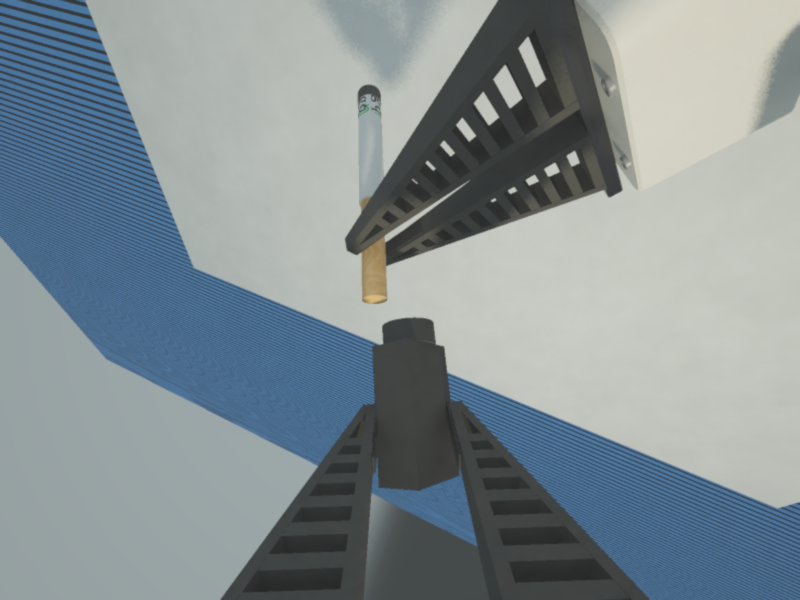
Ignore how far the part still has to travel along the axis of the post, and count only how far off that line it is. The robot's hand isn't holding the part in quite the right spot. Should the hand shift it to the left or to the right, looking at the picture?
It should shift it to the left.
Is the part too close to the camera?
No.
